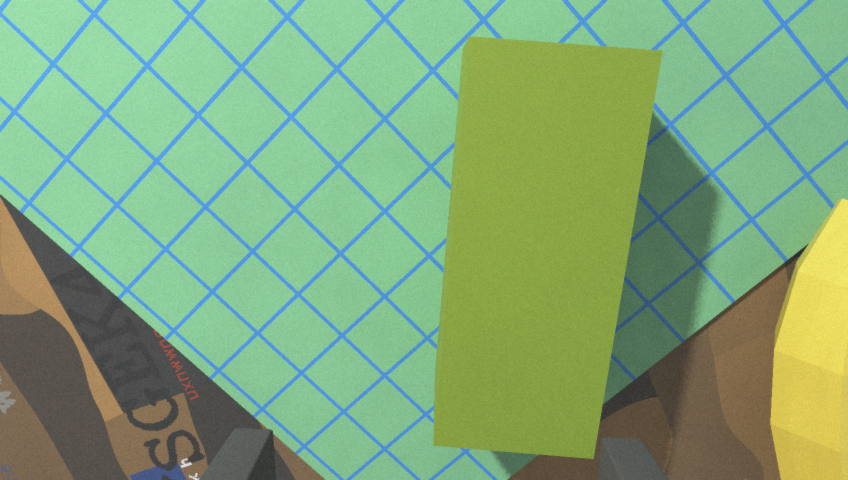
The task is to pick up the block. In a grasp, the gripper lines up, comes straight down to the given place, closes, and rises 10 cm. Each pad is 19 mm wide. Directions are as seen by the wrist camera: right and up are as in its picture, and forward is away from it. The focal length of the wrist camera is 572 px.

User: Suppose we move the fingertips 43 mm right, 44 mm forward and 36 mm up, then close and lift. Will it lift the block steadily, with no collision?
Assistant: No.

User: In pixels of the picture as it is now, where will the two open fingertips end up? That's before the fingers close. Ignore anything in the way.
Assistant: [476, 273] and [707, 277]

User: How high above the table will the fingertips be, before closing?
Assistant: 15 mm
